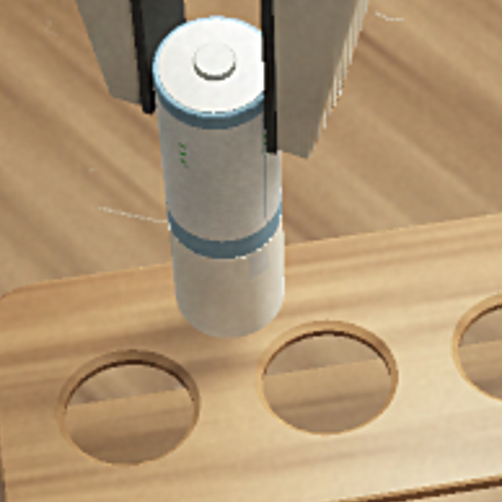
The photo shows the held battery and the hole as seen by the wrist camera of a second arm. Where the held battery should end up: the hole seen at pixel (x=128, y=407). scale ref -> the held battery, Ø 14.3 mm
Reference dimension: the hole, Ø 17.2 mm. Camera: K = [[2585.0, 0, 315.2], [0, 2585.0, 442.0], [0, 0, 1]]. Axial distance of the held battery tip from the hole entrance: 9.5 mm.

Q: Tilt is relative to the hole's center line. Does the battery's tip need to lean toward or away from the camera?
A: It needs to lean toward the camera.
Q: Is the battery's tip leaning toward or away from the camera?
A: It's leaning away from the camera.
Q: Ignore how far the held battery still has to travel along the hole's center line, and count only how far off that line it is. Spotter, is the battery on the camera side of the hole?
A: No
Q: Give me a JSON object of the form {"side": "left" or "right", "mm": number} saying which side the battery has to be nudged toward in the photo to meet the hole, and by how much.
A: {"side": "left", "mm": 15}
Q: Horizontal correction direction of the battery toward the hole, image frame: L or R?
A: L
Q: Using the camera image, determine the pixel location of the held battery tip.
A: (229, 292)
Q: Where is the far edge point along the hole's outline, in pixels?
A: (122, 356)
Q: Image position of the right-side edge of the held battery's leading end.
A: (283, 286)
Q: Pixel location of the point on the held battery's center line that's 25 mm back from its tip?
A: (223, 186)
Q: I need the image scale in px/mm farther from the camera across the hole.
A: 6.1
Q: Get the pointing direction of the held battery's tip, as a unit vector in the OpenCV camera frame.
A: [0.00, 0.47, 0.88]
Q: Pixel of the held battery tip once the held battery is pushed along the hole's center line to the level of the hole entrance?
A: (234, 337)
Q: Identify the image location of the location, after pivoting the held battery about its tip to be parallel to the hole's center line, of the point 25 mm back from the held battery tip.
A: (217, 165)
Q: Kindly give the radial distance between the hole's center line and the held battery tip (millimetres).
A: 18
